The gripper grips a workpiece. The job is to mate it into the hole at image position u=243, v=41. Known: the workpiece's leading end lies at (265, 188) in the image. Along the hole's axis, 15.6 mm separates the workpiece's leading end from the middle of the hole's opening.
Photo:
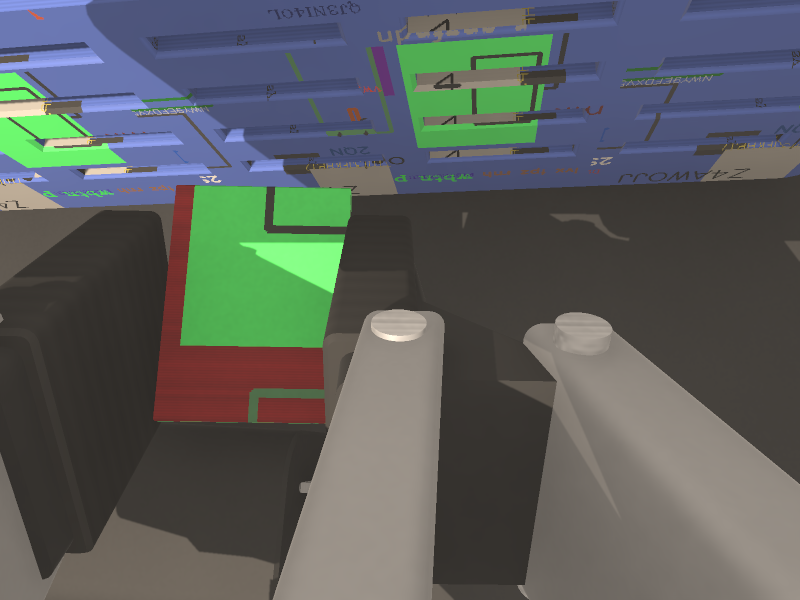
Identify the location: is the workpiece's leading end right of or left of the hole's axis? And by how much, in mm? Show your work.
Leading end at (265, 188), hole at (243, 41)
Gap along the axis ≈ 15.6 mm
Pushed straight in, it lands at (271, 89)
Its miss has a component of 31.8 px right
Scale that way ≈ 7.56 px/mm
Offset = 31.8 / 7.56 = 4.2 mm
Answer: 4.2 mm right

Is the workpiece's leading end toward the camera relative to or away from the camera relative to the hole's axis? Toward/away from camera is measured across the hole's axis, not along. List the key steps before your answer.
Leading end at (265, 188), hole at (243, 41)
Gap along the axis ≈ 15.6 mm
Pushed straight in, it lands at (271, 89)
Its miss has a component of 42.5 px away from the camera
Scale that way ≈ 4.19 px/mm
Offset = 42.5 / 4.19 = 10.1 mm
Answer: away

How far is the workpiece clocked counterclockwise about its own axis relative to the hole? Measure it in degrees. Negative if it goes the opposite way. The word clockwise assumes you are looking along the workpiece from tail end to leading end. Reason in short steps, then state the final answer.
Across its leading end, its midline runs from (178, 187) to (351, 190)
Matched to the hole, that would run from (183, 192) to (349, 185)
So it's rolled about 8° clockwise
Answer: -8
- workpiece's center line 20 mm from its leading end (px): (256, 330)
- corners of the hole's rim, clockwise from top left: (144, 40), (336, 26), (341, 42), (157, 56)
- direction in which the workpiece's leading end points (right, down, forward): [0.01, -0.97, 0.22]
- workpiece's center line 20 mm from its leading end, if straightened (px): (256, 329)
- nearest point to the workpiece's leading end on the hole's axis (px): (234, 152)
